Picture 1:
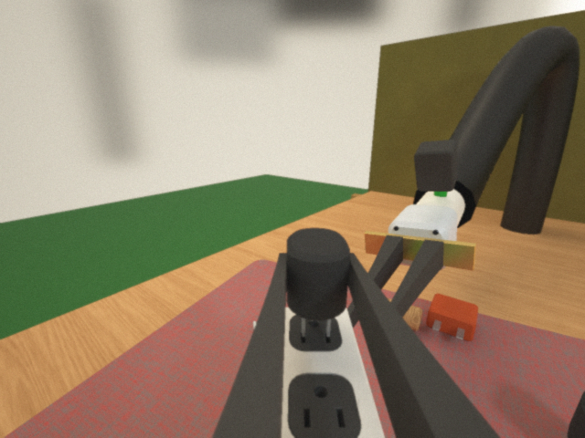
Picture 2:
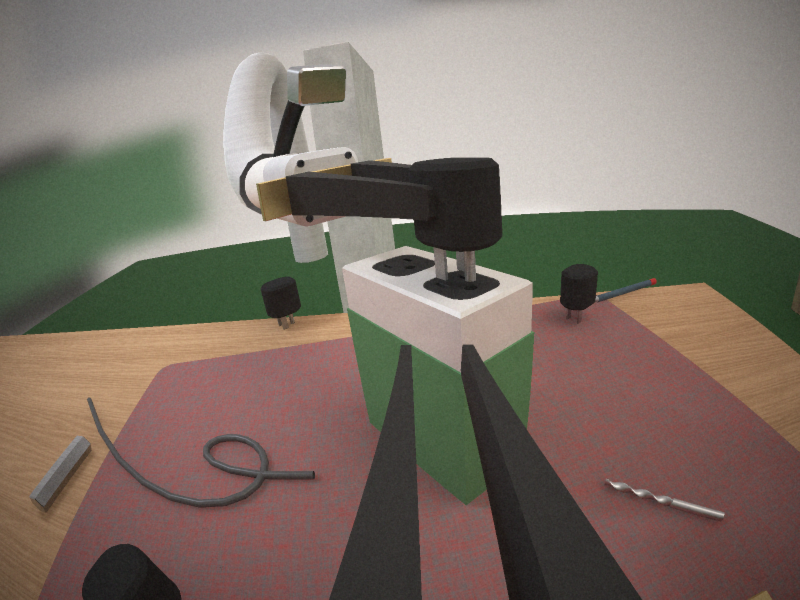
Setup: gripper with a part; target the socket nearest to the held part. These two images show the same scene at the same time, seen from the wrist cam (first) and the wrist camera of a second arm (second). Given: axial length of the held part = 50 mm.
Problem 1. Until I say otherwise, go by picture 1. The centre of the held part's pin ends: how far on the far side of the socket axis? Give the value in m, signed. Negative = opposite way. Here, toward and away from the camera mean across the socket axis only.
0.0001
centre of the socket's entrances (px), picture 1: (314, 330)
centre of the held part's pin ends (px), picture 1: (314, 326)
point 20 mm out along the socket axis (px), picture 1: (315, 298)
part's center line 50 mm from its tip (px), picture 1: (317, 240)
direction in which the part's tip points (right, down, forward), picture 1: [0.00, 0.95, 0.32]
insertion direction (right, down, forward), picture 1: [0.00, 0.95, 0.32]
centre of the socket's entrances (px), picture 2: (461, 283)
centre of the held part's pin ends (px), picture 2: (460, 277)
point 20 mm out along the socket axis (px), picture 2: (458, 239)
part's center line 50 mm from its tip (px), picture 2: (452, 160)
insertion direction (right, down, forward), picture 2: [0.11, 0.91, 0.40]
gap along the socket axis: 0.0029 m
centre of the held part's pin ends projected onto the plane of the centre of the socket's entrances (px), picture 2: (461, 283)
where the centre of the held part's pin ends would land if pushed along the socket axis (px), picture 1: (314, 330)
